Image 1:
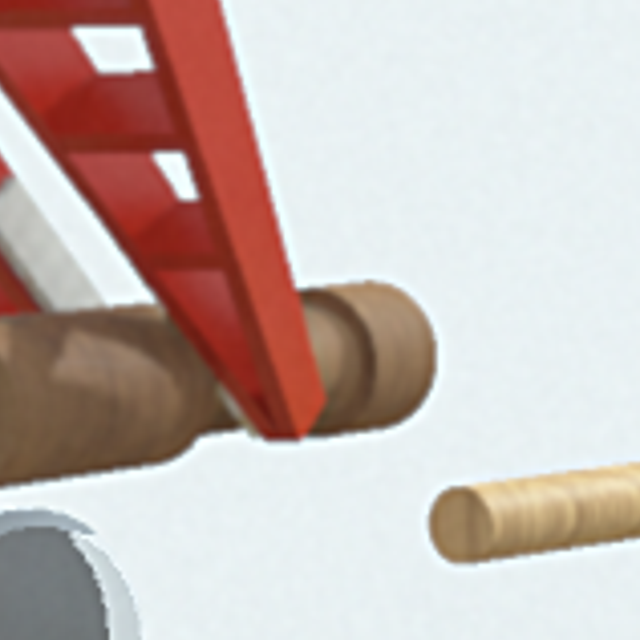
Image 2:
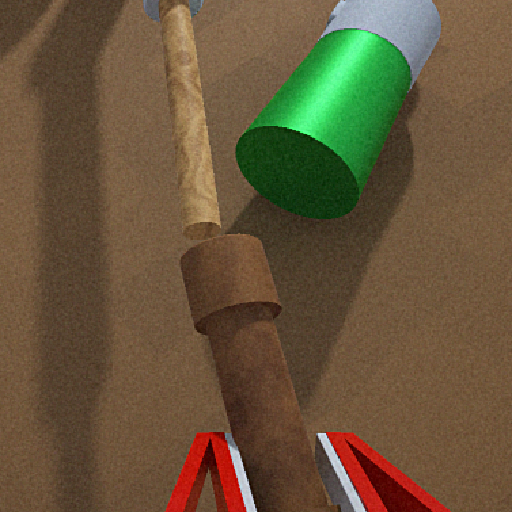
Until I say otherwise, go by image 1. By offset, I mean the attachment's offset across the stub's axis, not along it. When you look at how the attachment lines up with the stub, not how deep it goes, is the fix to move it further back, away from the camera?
Yes

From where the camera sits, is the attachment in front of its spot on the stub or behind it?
in front

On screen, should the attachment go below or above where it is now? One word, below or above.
below

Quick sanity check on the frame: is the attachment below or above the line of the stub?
Above

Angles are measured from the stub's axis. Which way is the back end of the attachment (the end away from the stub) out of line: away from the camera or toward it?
Toward it

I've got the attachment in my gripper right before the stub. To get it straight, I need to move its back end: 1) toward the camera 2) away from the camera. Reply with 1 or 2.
2
